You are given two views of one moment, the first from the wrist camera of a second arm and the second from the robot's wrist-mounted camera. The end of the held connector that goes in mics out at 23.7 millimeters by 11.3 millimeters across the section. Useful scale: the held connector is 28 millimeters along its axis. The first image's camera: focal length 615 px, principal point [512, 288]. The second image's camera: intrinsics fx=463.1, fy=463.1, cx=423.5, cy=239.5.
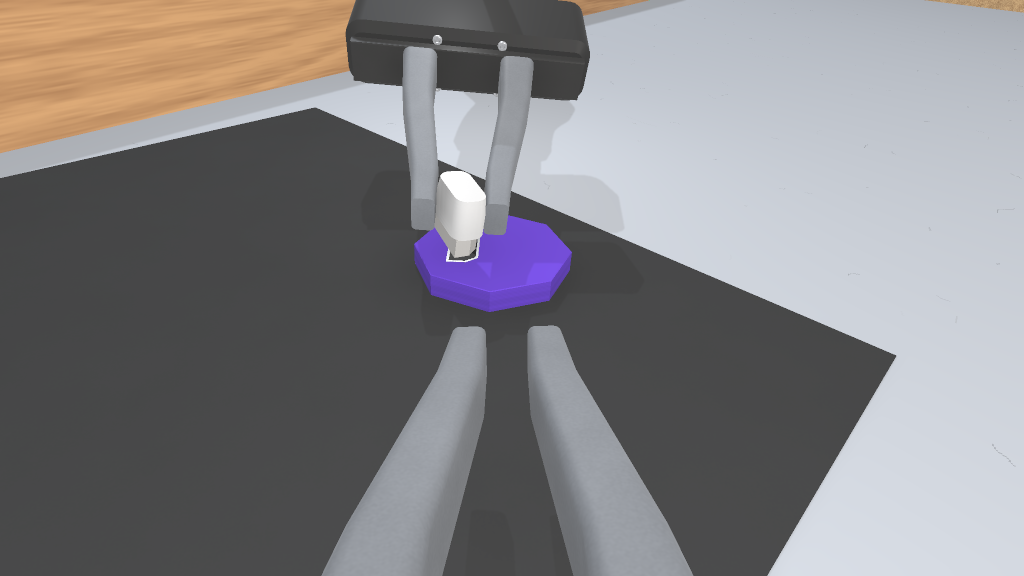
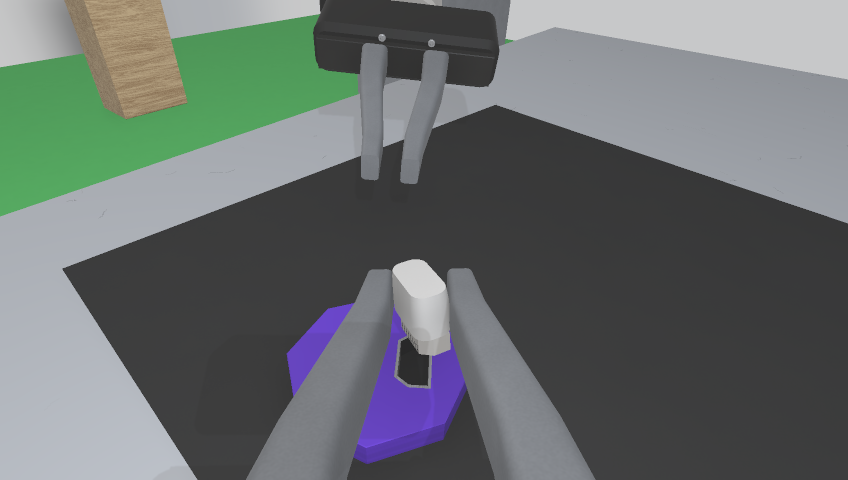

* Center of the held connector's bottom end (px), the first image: [455, 240]
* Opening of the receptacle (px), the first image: [463, 247]
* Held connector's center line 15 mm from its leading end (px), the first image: [459, 211]
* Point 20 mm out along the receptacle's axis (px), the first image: [464, 207]
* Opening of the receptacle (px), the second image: [414, 358]
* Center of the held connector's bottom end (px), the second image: [423, 335]
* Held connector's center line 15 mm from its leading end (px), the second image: [420, 305]
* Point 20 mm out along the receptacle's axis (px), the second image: [415, 322]
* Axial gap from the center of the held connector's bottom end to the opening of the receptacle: 6.6 mm
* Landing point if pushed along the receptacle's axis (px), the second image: [422, 347]
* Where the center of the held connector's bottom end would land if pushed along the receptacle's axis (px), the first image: [455, 253]
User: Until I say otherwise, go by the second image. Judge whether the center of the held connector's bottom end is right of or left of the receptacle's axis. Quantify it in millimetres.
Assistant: 3.2 mm right
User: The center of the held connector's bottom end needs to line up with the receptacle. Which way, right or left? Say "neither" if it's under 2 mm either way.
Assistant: Left
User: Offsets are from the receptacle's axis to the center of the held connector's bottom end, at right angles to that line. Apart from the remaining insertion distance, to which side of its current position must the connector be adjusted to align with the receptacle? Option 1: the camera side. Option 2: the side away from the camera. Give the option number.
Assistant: 1
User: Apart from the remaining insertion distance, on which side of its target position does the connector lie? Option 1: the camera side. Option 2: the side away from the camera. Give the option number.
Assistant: 2
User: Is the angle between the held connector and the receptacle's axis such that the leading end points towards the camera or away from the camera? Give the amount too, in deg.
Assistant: 5° towards
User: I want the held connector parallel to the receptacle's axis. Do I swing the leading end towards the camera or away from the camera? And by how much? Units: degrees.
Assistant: 5° away
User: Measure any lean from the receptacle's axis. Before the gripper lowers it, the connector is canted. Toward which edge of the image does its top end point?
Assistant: Left
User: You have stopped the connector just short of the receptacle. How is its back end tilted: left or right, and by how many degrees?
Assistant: Left, 6°
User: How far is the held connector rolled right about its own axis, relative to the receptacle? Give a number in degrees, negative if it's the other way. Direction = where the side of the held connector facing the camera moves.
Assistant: 28
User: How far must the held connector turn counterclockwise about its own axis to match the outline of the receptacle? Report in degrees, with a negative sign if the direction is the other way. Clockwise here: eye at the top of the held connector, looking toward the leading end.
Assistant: -28
